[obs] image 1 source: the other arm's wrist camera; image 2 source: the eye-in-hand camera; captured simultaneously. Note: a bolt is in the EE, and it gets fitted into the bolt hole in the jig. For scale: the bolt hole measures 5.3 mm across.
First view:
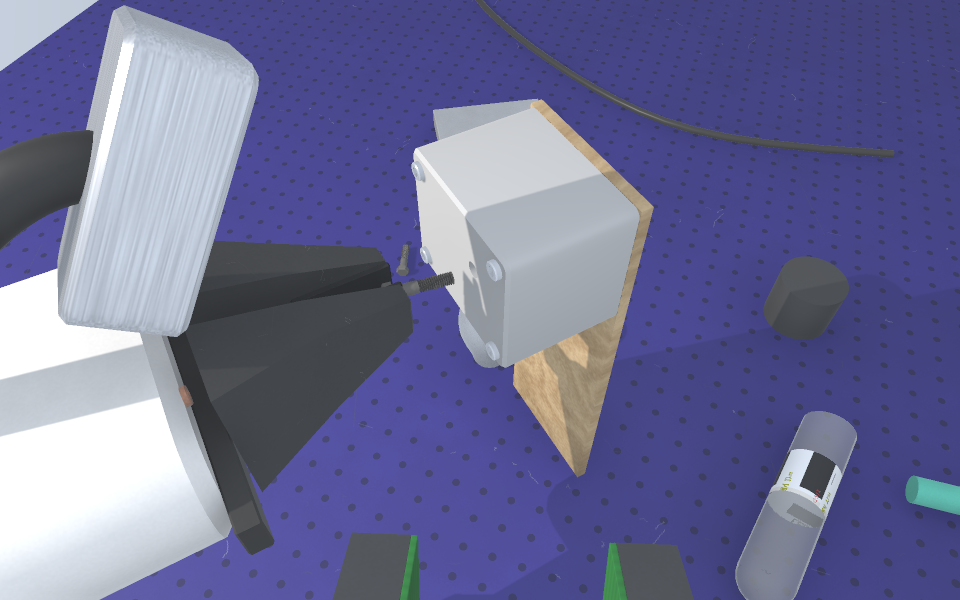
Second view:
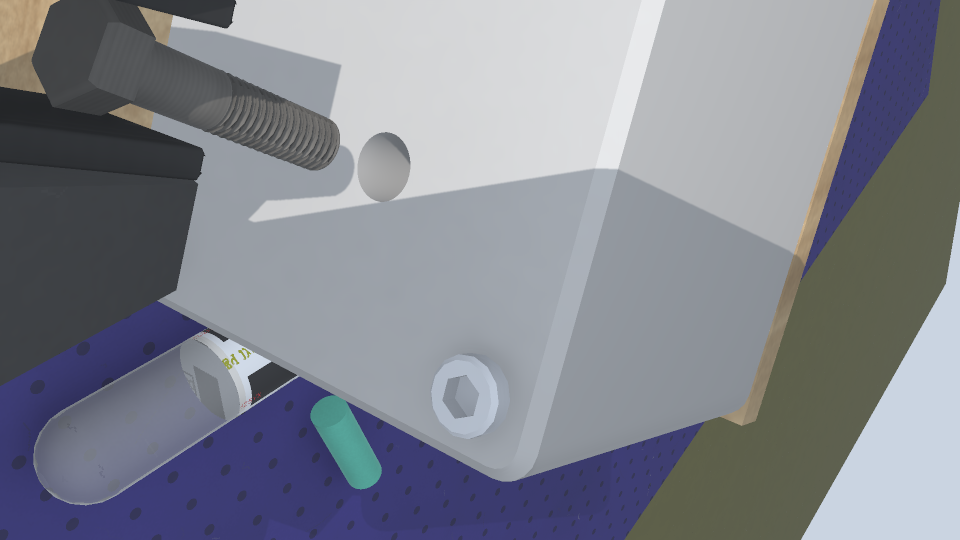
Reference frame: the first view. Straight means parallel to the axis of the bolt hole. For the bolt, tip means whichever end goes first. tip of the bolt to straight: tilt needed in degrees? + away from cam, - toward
+6°
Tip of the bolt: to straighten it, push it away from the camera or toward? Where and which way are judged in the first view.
Away
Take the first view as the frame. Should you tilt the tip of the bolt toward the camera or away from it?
away
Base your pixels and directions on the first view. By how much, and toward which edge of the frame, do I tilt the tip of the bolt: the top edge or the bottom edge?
8° toward the top edge
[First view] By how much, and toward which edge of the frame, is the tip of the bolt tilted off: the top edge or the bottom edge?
8° toward the bottom edge
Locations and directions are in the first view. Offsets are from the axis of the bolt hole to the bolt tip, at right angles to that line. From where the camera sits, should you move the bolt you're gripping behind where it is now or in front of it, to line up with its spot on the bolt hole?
In front
